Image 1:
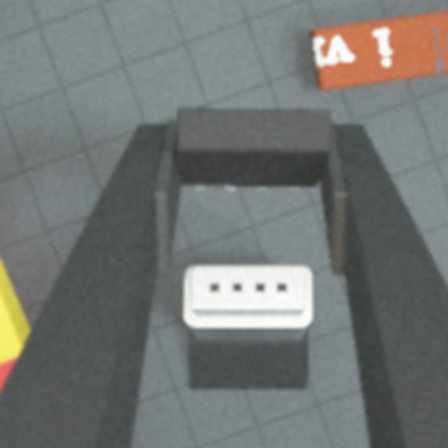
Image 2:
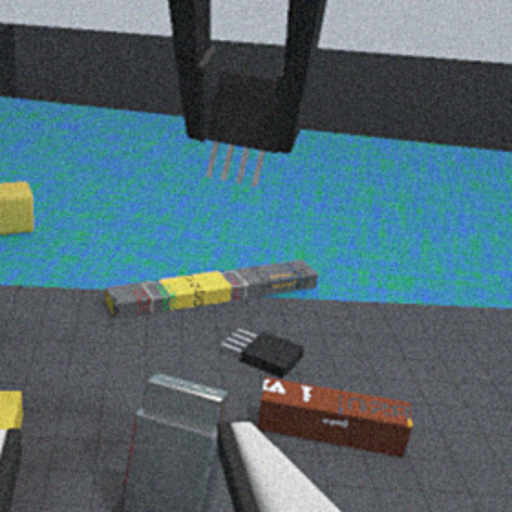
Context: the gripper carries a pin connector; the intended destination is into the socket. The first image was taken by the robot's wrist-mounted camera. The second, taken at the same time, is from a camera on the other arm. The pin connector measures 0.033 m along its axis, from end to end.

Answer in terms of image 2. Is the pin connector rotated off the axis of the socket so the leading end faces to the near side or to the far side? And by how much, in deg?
0°

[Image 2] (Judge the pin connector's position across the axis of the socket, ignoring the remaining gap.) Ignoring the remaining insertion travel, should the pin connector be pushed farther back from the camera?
No.

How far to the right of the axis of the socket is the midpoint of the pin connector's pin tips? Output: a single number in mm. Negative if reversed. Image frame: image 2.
1.3

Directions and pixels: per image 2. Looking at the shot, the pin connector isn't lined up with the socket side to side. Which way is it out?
Right

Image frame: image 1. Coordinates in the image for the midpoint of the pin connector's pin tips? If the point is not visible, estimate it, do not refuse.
(245,185)

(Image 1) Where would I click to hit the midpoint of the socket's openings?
(248,287)

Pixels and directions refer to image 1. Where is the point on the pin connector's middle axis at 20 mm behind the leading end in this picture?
(250,153)

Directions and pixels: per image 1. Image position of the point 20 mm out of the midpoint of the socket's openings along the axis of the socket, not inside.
(247,273)

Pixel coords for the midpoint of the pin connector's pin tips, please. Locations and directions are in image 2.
(231,181)

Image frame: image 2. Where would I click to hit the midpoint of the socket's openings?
(188,385)

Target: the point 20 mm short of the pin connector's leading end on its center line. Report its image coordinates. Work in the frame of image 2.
(245,118)

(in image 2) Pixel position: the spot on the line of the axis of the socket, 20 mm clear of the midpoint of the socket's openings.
(199,328)

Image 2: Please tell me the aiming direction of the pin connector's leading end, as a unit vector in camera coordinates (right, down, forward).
[-0.19, 0.96, 0.22]

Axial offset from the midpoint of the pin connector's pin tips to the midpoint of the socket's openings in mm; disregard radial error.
68.0 mm

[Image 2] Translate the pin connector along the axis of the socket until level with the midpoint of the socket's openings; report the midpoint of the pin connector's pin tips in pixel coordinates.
(193,380)

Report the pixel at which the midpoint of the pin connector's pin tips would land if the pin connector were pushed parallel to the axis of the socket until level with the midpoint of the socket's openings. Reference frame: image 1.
(247,256)
